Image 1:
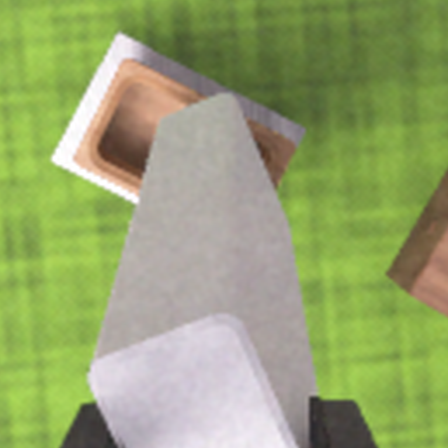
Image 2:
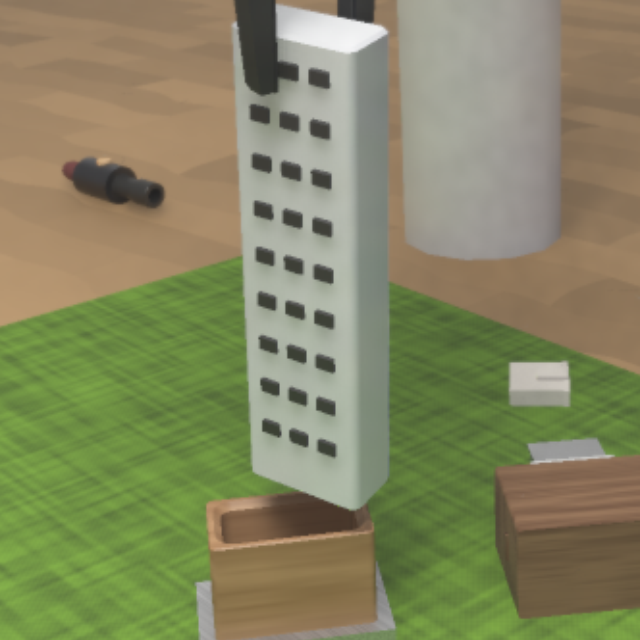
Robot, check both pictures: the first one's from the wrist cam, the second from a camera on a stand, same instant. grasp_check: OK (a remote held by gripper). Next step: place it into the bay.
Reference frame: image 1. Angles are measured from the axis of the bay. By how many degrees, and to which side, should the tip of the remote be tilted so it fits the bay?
4° to the left
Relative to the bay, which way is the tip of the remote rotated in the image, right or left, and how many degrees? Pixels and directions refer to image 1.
Right, 4 degrees
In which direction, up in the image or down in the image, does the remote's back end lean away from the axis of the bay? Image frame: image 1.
Down
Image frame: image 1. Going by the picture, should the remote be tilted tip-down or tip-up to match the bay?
tip-down
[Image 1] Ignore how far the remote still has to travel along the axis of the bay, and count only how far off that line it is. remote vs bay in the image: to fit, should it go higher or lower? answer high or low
high
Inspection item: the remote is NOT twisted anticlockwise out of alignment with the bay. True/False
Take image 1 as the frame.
True
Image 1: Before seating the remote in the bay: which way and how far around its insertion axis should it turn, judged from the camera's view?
counterclockwise 40°
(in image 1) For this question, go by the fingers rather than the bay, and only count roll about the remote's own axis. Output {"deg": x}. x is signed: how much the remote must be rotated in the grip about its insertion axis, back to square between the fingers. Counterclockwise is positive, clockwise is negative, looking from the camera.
{"deg": -21}
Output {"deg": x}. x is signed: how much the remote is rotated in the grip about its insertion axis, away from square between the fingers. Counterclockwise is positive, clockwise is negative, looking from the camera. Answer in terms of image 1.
{"deg": 21}
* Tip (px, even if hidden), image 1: (224, 176)
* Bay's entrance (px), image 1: (184, 153)
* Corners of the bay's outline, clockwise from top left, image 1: (131, 77), (277, 151), (237, 228), (91, 155)
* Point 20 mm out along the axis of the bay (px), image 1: (189, 161)
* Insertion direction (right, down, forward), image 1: [-0.06, -0.04, 1.00]
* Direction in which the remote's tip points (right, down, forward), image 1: [0.01, -0.19, 0.98]
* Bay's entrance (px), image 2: (288, 515)
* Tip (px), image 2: (319, 476)
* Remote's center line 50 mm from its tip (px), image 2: (316, 305)
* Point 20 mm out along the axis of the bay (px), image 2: (284, 443)
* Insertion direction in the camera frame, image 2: [0.02, 0.97, 0.26]
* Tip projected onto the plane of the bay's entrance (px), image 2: (321, 512)
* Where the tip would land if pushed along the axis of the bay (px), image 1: (220, 171)
